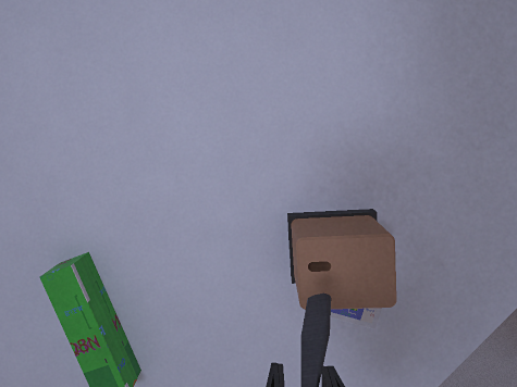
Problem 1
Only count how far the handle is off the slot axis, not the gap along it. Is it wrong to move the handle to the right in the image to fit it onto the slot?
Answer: No

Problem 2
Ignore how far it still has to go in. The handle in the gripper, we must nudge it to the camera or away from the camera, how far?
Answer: Away from the camera, 6.8 mm.

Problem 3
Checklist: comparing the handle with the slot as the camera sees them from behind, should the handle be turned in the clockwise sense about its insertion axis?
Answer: Yes

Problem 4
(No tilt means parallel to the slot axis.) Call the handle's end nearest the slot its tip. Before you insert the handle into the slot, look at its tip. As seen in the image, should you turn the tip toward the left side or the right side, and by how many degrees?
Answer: The left side, 12 degrees

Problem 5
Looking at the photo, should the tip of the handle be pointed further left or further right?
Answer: It should be pointed further left.

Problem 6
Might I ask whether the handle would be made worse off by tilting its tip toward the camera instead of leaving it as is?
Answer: No
